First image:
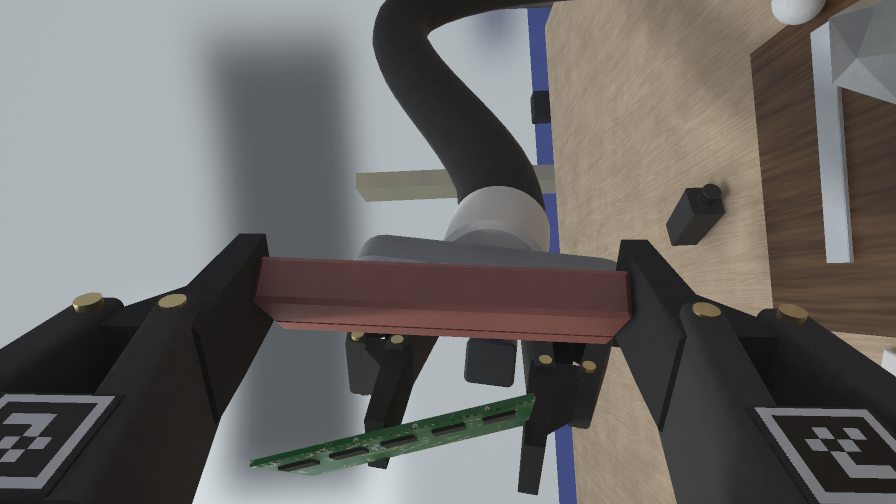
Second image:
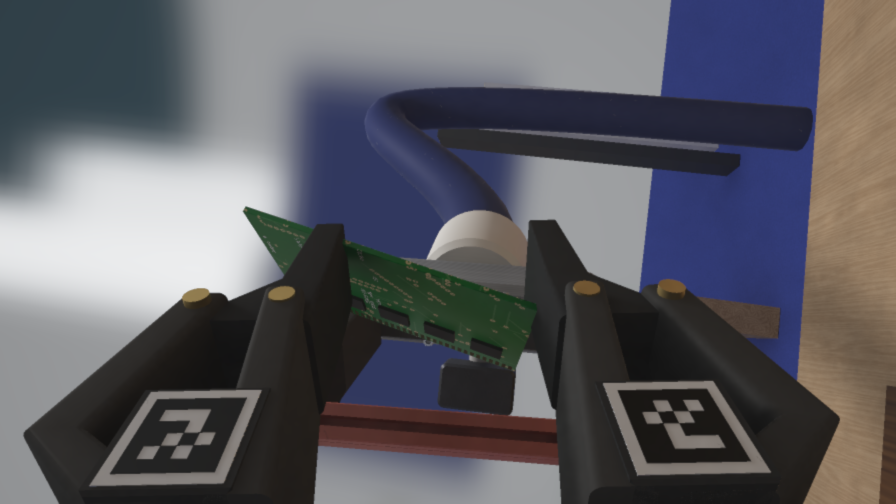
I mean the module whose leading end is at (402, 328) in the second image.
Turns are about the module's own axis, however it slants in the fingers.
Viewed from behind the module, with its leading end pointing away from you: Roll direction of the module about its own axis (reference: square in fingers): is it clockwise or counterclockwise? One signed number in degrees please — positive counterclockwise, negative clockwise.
-21
